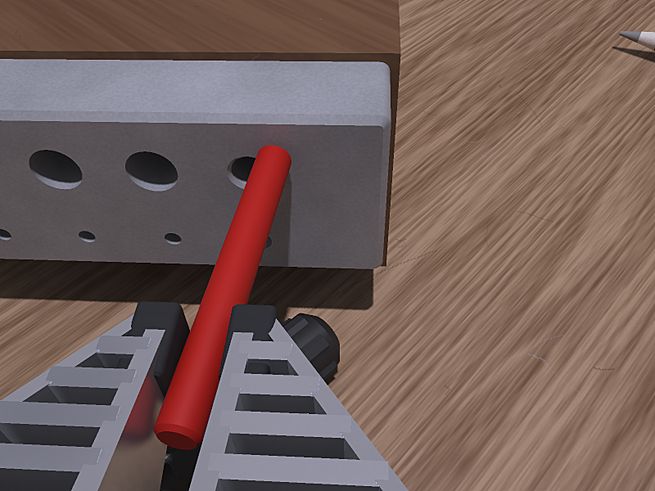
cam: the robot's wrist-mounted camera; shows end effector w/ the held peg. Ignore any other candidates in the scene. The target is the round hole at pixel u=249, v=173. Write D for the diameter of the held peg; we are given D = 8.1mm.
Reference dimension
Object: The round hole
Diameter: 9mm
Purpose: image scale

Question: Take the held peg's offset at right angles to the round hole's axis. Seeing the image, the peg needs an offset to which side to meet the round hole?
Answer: The left
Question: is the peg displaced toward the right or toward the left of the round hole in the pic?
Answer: toward the right
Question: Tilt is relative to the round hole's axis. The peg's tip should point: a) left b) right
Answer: a
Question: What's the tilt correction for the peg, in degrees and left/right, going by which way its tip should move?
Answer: 6° left
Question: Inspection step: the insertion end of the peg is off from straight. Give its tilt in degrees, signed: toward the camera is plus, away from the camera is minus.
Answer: 2°
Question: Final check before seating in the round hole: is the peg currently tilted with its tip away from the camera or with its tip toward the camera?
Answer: It is tilted with its tip 2° toward the camera.
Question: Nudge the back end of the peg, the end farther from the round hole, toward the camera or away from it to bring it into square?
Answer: Toward the camera
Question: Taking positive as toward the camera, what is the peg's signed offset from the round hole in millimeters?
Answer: +7.4 mm
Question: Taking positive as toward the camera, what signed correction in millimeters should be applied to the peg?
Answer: -7.4 mm
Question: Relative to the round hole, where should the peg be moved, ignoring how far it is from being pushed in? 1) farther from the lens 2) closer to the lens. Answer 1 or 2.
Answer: 1
